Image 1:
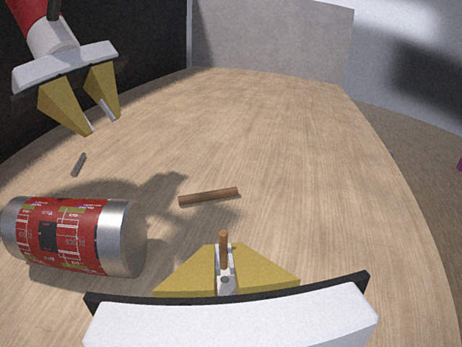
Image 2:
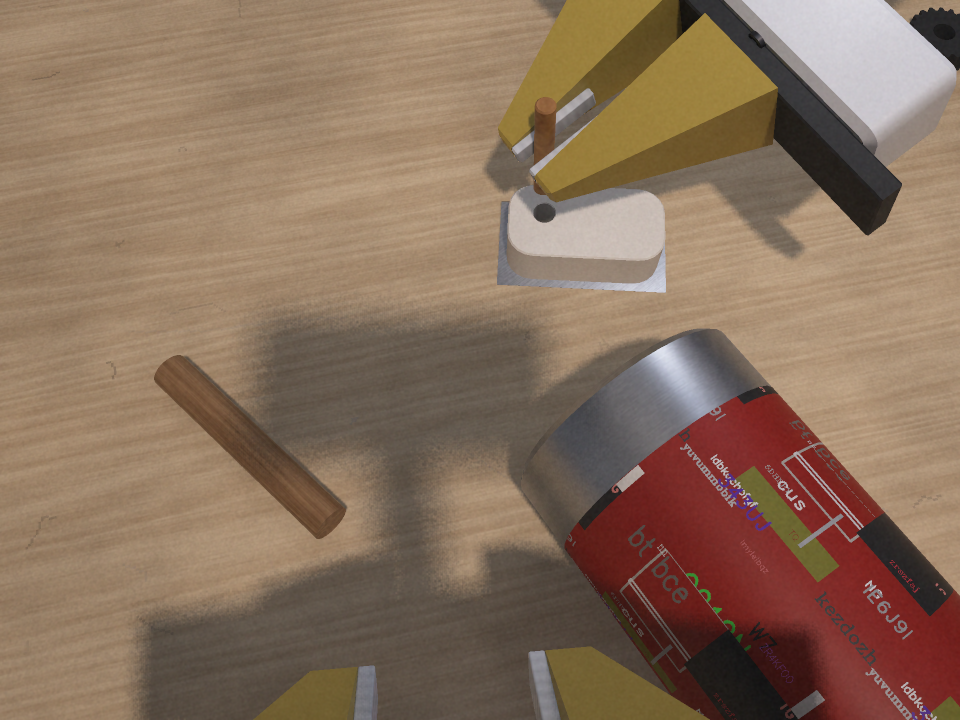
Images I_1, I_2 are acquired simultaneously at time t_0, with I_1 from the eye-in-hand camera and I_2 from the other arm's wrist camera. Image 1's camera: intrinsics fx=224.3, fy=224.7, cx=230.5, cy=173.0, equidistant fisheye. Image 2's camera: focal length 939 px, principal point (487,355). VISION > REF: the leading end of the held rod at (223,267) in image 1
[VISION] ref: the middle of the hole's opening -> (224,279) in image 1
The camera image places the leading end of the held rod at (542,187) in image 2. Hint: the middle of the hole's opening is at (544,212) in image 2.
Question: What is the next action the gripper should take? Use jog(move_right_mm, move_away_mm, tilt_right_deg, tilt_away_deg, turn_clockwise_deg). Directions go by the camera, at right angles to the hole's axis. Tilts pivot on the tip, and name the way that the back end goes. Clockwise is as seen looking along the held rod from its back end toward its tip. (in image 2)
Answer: jog(1.0, 0.9, 2, -1, 0)
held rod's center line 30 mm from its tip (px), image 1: (223,237)
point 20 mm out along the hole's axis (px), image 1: (223,264)
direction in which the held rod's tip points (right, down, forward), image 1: [-0.01, 0.85, 0.53]
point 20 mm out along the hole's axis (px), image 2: (548,172)
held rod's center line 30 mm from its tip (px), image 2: (545,116)
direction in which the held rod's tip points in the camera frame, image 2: [0.04, 0.40, 0.91]
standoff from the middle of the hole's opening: 14 mm
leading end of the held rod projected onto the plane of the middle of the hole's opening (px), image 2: (540,215)
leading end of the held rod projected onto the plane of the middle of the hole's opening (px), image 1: (224,277)
